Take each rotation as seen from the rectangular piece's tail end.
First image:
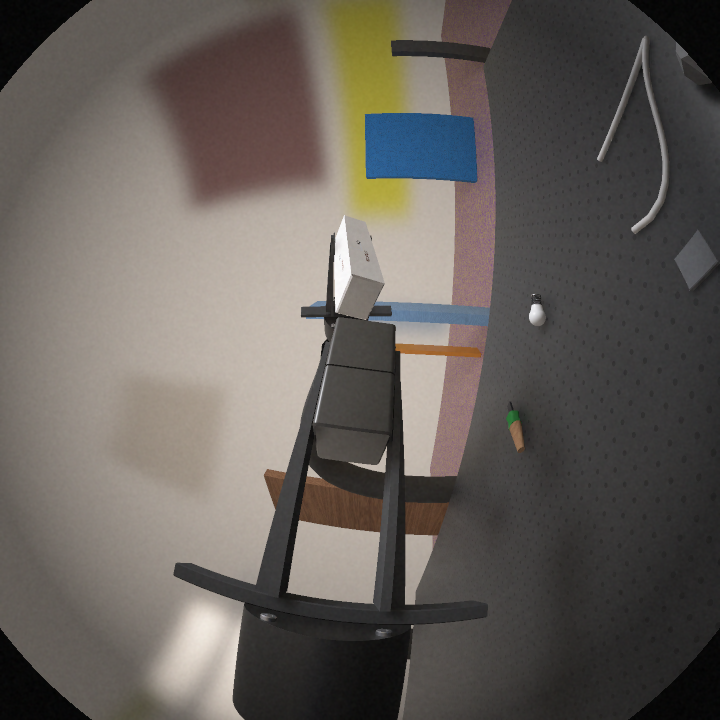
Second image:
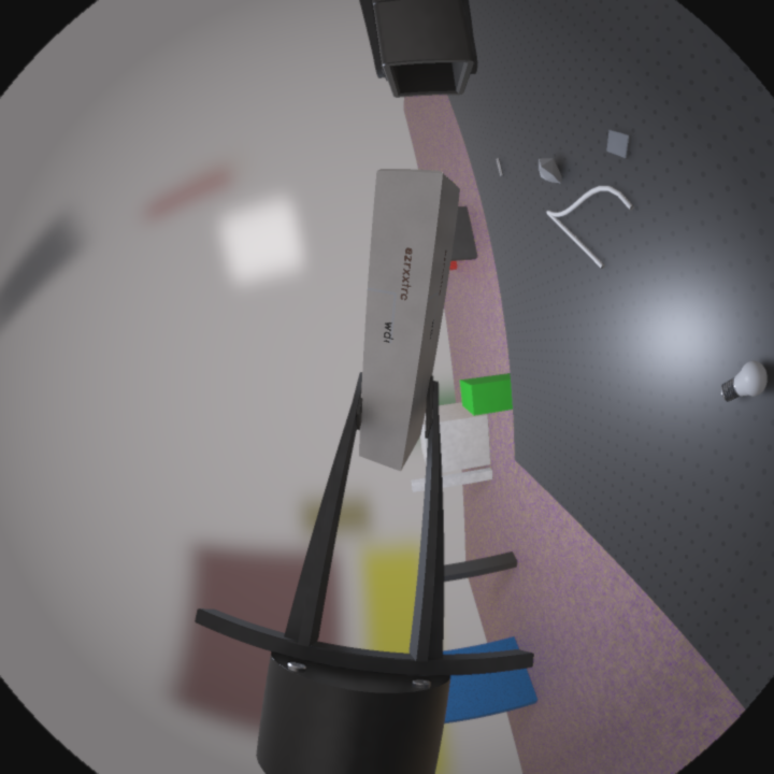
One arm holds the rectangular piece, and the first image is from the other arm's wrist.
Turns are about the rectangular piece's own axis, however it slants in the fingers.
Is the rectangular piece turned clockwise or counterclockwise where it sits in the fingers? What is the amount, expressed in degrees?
Counterclockwise, 18 degrees

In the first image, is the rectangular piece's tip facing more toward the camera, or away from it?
Toward
